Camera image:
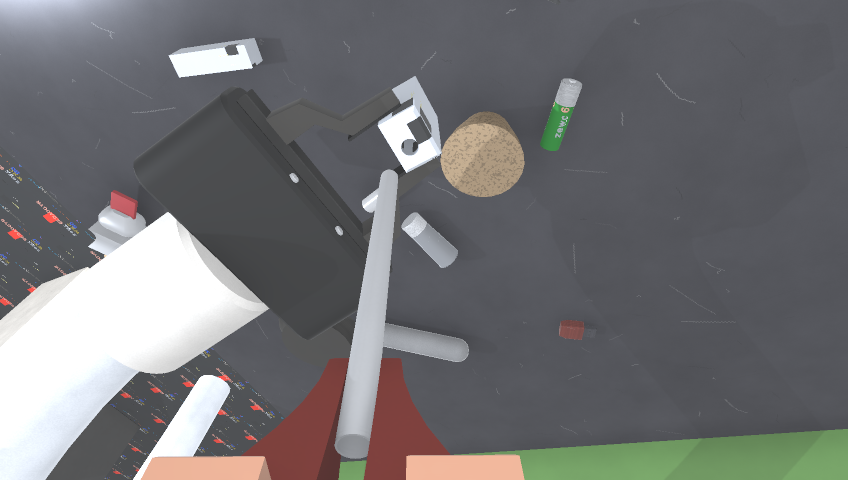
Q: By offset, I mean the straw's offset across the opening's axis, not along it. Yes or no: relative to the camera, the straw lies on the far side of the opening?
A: Yes
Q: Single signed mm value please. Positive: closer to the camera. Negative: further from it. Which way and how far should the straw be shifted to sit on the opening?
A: 6
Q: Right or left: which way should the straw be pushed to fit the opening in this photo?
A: It should be pushed to the right.
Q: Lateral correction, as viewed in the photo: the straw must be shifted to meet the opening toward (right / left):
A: Right
